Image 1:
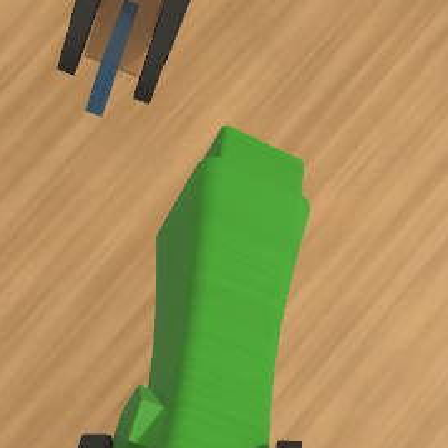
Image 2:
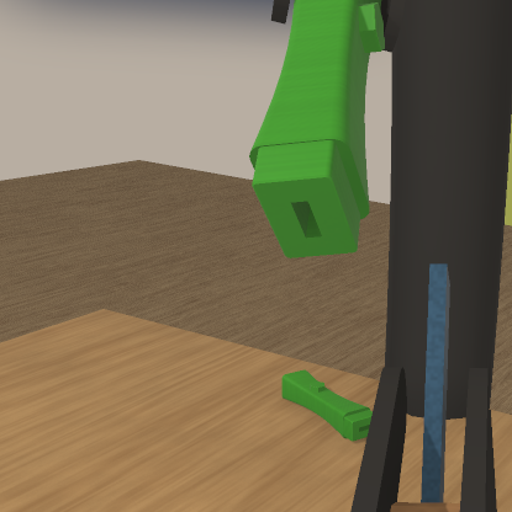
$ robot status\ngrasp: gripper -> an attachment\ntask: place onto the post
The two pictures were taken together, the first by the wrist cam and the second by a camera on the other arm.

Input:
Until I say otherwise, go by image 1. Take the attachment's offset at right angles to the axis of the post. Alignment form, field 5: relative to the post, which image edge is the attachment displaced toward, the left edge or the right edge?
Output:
Right edge

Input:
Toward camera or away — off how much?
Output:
7.3 mm away from the camera.

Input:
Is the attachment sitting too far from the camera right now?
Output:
Yes

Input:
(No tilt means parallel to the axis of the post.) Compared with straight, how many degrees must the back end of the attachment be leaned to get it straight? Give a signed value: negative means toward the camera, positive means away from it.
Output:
-17°

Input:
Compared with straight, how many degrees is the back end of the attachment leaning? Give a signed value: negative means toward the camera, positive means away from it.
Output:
+17°

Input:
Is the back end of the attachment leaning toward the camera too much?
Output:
No

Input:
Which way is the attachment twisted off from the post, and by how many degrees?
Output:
Clockwise, 6°

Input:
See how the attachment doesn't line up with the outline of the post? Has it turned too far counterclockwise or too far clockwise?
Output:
clockwise
